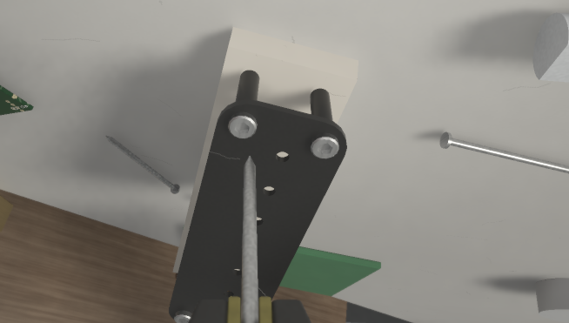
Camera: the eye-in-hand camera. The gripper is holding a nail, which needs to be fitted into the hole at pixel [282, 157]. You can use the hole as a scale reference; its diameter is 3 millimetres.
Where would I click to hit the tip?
(249, 156)
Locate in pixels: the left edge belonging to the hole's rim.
(275, 156)
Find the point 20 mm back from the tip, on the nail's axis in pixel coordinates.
(249, 229)
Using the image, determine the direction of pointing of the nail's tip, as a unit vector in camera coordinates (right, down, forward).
[0.00, -0.50, 0.86]
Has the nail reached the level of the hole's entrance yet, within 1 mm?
no
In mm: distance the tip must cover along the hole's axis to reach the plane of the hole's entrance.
9.7 mm
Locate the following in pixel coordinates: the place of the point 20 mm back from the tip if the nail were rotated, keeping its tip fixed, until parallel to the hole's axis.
(240, 236)
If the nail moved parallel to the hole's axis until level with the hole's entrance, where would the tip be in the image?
(253, 127)
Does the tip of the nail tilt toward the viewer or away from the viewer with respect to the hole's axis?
away
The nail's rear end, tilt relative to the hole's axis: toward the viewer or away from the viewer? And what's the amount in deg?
5 deg toward
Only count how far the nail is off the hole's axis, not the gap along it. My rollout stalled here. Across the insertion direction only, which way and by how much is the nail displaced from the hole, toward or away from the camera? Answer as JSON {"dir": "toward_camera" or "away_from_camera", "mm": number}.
{"dir": "toward_camera", "mm": 7.8}
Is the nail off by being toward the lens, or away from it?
Toward the lens, 7.8 mm.
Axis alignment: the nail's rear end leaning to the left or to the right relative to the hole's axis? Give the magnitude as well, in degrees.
4 deg right
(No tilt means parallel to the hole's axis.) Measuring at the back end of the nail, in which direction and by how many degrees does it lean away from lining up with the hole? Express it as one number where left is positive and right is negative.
-4°
